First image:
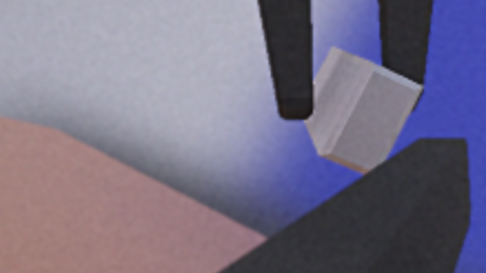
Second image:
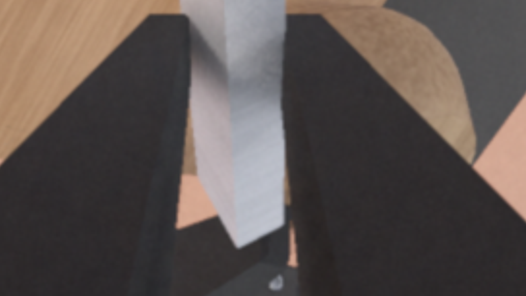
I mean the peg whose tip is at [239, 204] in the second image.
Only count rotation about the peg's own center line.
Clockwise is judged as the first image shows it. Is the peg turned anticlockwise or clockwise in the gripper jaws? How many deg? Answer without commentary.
28 deg clockwise
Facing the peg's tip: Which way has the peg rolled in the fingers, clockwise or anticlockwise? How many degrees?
28 deg clockwise
